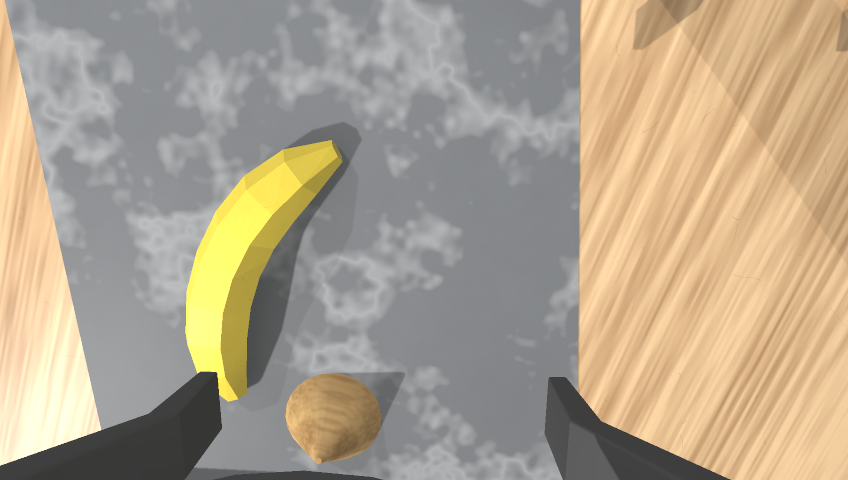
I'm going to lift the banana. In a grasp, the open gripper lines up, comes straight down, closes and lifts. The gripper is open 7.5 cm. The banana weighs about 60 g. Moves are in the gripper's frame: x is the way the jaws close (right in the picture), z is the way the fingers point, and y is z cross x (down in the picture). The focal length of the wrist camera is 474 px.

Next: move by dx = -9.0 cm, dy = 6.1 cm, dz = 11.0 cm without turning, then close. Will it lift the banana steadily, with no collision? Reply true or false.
false

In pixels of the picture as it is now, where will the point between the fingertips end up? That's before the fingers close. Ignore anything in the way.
[221, 391]

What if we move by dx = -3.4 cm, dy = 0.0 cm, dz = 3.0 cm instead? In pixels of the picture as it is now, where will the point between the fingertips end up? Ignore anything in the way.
[276, 345]

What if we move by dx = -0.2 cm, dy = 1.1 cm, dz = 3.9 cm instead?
[389, 367]
